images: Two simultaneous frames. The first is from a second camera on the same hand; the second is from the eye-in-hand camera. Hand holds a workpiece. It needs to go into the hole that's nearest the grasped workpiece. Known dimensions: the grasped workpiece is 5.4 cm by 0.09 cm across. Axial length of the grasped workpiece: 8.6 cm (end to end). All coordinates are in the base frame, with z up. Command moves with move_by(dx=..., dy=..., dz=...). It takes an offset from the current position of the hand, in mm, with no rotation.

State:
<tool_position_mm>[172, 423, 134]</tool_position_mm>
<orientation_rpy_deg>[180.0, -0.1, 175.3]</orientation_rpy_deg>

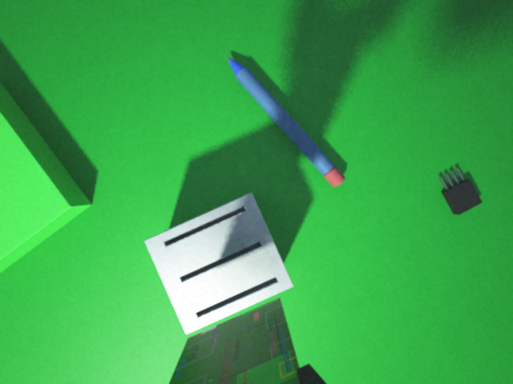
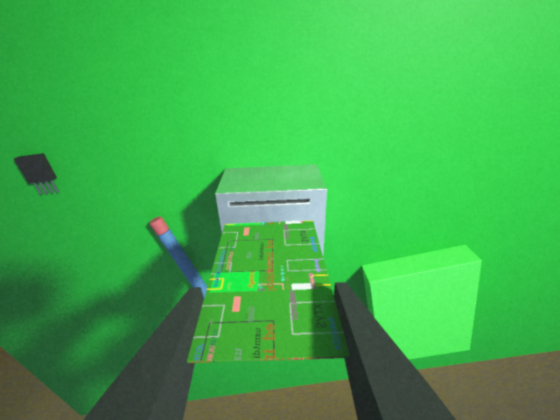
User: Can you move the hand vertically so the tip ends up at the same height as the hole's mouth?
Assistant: move_by(dx=0, dy=0, dz=-26)
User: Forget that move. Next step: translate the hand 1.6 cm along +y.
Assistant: move_by(dx=0, dy=16, dz=0)
